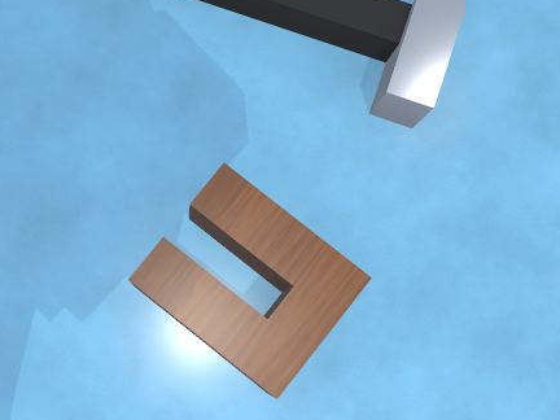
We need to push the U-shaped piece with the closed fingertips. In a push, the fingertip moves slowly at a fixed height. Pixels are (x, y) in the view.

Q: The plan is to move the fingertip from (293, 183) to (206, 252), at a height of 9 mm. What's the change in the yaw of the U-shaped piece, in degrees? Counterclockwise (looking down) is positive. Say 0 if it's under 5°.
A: 30
